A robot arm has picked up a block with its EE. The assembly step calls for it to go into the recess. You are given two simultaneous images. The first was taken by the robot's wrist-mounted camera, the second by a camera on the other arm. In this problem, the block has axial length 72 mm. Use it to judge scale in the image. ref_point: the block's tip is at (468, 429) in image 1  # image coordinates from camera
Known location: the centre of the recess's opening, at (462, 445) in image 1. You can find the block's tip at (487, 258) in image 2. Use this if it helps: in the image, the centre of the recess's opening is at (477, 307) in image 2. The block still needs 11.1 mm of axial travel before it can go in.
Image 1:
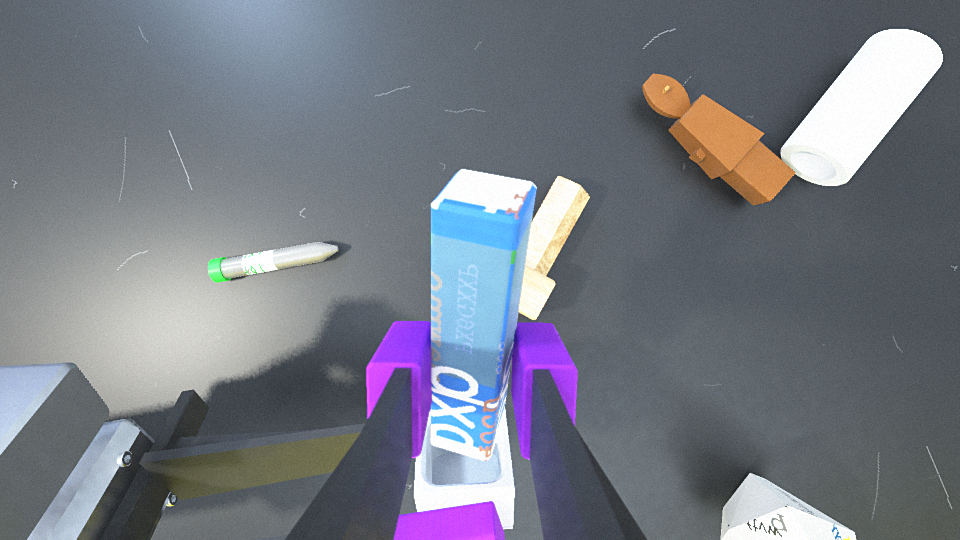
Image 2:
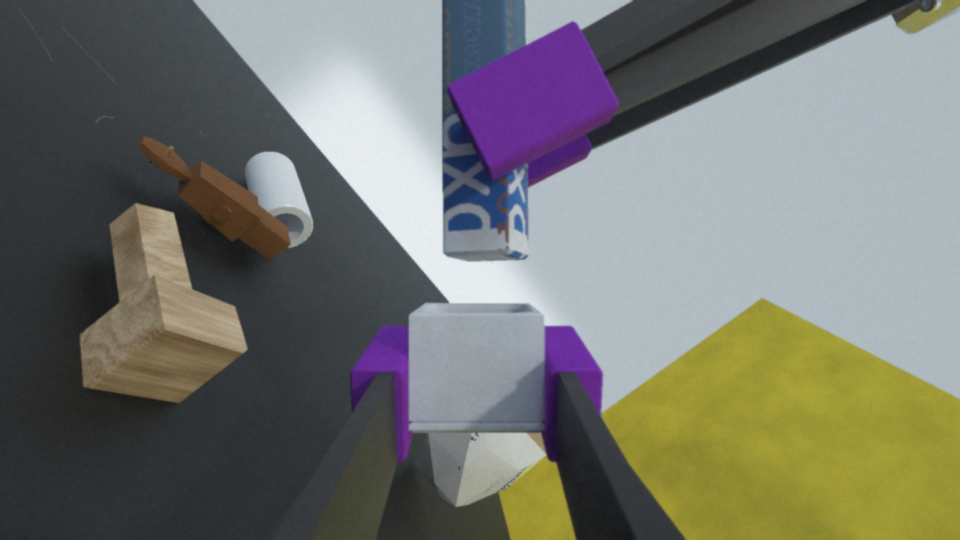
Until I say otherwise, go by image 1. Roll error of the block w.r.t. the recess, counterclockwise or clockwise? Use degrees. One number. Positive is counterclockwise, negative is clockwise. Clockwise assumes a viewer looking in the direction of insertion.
-20

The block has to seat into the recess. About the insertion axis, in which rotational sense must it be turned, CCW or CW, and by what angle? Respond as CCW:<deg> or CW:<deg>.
CCW:20

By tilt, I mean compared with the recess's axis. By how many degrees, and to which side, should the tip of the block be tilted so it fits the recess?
5° to the right

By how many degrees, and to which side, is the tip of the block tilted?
5° to the left

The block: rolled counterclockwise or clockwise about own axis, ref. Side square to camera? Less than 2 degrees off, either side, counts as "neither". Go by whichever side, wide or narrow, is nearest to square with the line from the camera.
clockwise

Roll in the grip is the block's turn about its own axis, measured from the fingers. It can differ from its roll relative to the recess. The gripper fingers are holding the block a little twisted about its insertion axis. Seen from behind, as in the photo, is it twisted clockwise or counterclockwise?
Clockwise

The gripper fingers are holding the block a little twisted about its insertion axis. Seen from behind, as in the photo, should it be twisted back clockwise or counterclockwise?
Counterclockwise

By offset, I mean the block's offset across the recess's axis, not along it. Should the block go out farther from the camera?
Yes

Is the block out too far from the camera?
No

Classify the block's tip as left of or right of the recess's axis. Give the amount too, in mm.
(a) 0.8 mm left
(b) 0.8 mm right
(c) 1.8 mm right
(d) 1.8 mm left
c
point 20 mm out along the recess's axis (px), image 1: (459, 402)
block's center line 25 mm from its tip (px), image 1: (473, 366)
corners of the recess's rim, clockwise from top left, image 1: (427, 417), (496, 412), (503, 478), (424, 483)
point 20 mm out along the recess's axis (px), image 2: (477, 219)
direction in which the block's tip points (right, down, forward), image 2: [0.01, 1.00, -0.07]
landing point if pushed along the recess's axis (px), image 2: (487, 306)
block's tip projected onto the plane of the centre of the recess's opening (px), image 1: (469, 452)

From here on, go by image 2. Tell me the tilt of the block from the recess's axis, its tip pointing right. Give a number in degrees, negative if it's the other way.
0

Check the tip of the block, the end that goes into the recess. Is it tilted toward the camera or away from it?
Toward the camera
